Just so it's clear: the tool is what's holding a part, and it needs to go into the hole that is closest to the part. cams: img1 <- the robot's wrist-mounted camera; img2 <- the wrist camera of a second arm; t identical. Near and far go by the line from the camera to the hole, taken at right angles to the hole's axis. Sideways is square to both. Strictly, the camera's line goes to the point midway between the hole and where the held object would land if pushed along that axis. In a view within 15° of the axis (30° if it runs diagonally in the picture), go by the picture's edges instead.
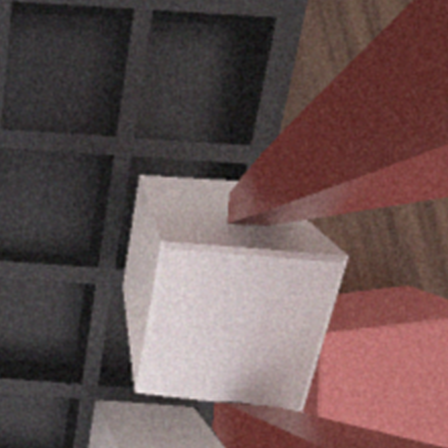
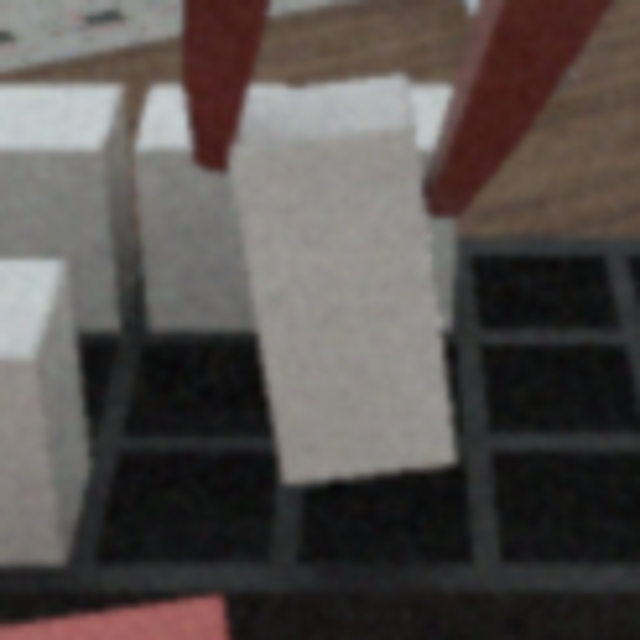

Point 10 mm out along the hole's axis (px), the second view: [385, 456]
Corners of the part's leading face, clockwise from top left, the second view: [296, 406], [442, 389], [450, 465], [290, 484]
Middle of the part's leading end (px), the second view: [369, 434]

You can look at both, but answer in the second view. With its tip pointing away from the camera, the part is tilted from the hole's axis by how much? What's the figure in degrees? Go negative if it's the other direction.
-9

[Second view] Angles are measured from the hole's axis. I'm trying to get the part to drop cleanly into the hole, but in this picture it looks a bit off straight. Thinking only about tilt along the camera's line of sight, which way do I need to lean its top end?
Toward the camera
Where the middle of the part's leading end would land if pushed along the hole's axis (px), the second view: [370, 500]
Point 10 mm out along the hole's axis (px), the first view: [191, 223]
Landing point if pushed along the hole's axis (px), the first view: [173, 227]

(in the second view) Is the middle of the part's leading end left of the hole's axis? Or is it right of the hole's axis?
Left

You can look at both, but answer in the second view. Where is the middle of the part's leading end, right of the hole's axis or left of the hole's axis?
Left
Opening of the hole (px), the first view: [179, 217]

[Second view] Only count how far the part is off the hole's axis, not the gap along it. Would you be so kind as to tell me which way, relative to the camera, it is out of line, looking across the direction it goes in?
Away from the camera

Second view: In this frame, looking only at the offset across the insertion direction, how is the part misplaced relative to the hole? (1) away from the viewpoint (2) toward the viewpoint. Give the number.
1
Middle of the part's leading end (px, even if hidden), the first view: [189, 236]

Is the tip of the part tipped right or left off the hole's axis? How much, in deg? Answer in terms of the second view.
7 degrees right

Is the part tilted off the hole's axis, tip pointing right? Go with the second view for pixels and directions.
Yes
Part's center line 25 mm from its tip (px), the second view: [349, 294]
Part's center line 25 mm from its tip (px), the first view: [206, 270]
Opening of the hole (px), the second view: [385, 504]

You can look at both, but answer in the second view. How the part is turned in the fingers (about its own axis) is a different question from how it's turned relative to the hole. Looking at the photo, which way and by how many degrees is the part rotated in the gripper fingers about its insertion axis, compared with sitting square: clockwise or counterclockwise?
clockwise, 3°

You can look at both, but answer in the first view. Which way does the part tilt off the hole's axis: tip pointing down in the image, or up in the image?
Up
